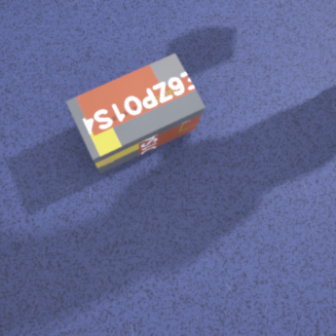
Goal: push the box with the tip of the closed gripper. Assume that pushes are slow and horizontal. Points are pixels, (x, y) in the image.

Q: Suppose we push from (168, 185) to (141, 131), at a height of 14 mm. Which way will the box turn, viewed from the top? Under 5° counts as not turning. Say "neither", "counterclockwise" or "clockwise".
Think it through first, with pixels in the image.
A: In the image, it goes mostly up.
The center of mass is at (136, 116). Projected to the push's height, it's at (136, 121).
The push's line passes through the center of mass.
Pushing up, through the center of mass, slides it with almost no turn.
Answer: neither
